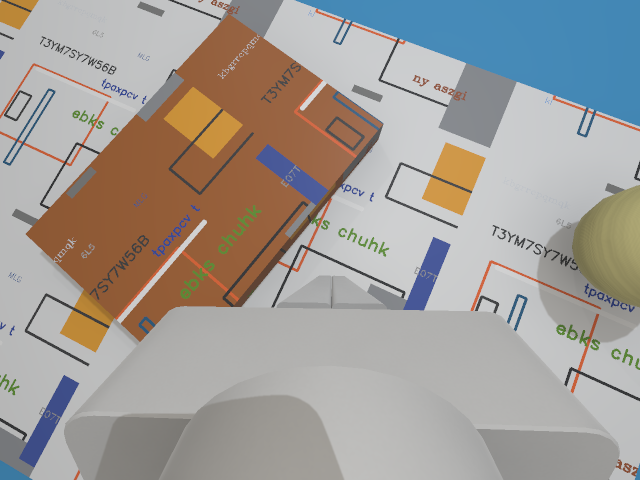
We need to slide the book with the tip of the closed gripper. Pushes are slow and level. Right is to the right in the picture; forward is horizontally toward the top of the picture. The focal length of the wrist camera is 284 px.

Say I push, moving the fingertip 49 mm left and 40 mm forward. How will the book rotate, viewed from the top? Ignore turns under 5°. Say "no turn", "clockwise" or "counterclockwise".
no turn

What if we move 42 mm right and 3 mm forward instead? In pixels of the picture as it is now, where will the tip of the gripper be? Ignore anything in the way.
(406, 275)

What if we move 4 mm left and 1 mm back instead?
(324, 284)

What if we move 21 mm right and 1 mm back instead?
(369, 283)

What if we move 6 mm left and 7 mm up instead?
(320, 281)
